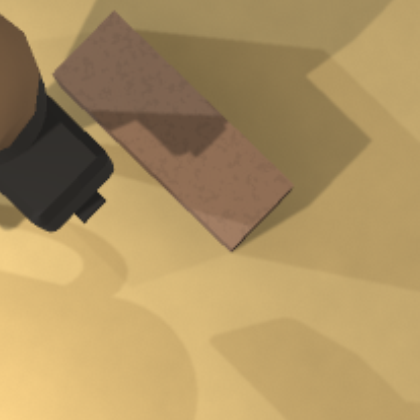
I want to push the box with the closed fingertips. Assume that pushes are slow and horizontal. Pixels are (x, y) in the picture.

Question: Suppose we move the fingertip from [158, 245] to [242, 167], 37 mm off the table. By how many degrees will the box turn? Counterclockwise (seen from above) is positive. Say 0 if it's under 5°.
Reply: 29
